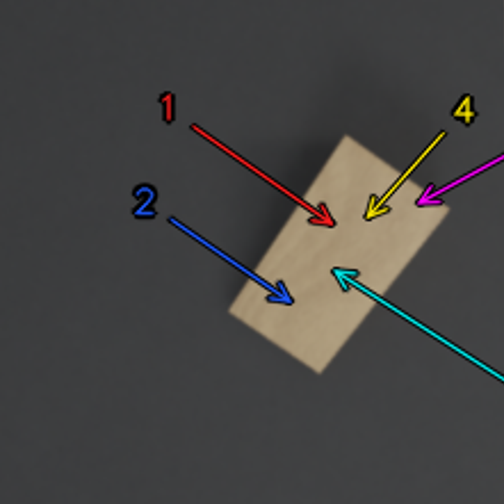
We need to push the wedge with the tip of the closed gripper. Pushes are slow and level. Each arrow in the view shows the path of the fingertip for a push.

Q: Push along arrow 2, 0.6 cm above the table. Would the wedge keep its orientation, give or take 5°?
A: No.

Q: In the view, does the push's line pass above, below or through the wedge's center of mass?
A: Below it

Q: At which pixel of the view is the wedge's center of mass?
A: (349, 237)

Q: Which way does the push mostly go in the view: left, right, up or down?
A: right

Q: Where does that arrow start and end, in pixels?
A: From (171, 219) to (289, 301)
